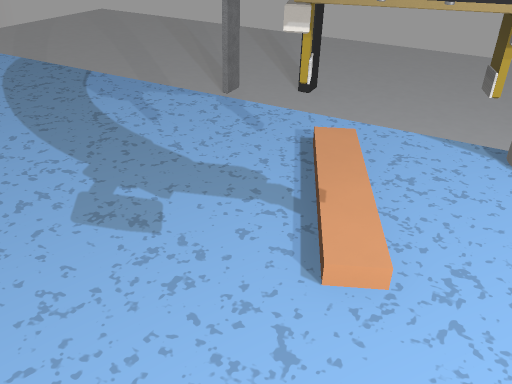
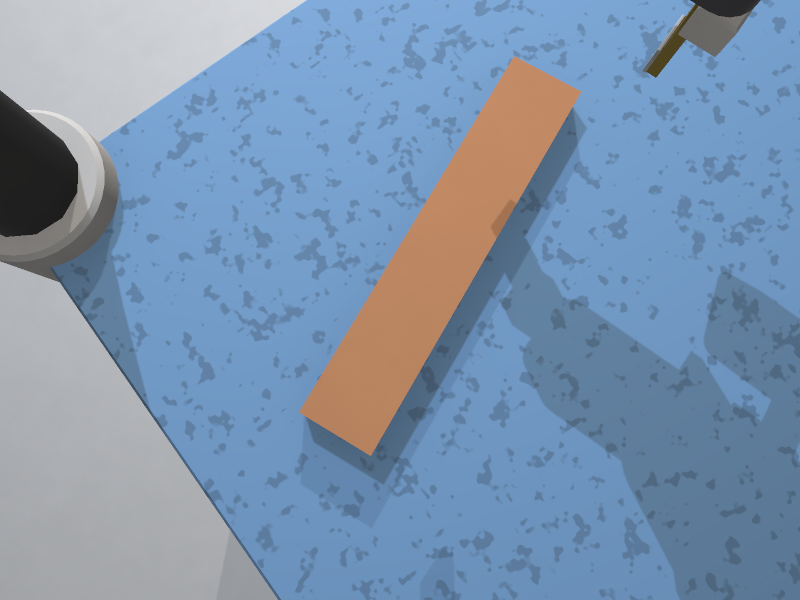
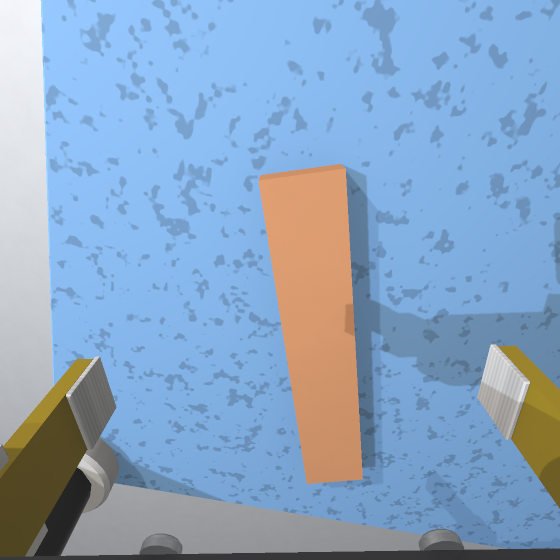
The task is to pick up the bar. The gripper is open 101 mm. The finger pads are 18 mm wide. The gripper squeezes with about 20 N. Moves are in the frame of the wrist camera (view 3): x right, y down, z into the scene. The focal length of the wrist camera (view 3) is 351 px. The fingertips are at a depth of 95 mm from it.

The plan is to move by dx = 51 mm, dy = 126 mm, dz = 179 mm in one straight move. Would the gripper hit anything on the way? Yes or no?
No
